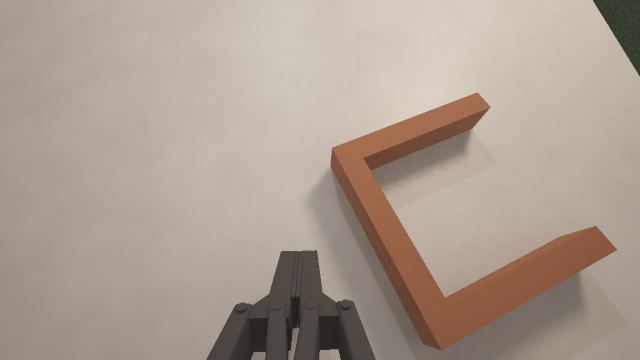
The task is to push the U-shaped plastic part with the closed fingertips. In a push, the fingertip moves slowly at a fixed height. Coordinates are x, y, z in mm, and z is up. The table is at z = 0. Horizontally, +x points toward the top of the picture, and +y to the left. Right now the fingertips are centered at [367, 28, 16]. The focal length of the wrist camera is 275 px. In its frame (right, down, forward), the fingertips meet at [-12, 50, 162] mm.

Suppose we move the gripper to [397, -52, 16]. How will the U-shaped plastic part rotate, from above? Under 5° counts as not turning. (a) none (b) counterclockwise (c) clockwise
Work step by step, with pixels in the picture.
The push goes from [299, 264] to [427, 216].
In the picture, it goes mostly right.
The center of mass is at [434, 210].
The push's line passes through the center of mass.
Pushing right, through the center of mass, slides it with almost no turn.
Answer: a
